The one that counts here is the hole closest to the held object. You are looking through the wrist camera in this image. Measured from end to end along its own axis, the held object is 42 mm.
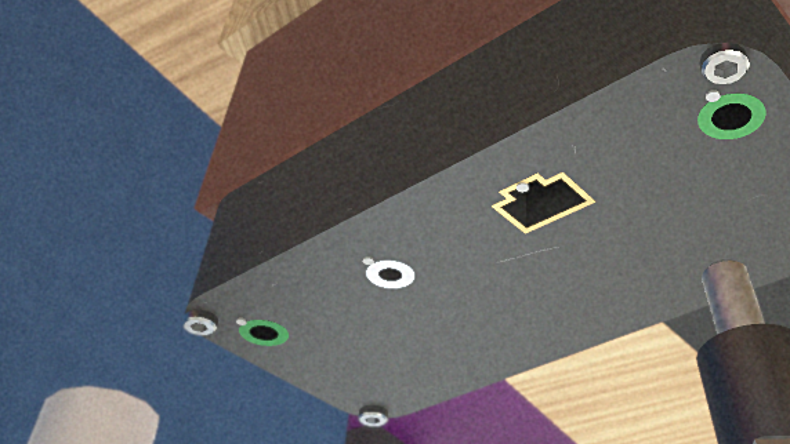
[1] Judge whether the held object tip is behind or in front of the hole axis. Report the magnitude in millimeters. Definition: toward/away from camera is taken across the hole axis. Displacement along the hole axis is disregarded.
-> in front, 4.8 mm
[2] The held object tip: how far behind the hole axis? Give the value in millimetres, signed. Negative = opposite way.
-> -4.8
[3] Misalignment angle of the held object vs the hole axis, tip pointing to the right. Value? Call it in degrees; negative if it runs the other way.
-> -4
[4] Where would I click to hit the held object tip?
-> [722, 268]
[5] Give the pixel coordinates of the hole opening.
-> [731, 116]
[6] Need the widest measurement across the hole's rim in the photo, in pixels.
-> 41 px
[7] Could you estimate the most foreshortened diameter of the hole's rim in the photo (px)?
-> 27 px
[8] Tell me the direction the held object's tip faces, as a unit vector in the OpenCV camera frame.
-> [-0.05, -0.66, 0.75]
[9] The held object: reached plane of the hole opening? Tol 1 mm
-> no
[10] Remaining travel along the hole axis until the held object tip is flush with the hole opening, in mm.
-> 28.1 mm
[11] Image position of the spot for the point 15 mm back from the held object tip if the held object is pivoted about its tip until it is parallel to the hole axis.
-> [747, 386]
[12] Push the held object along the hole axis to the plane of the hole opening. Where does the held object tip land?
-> [687, 103]
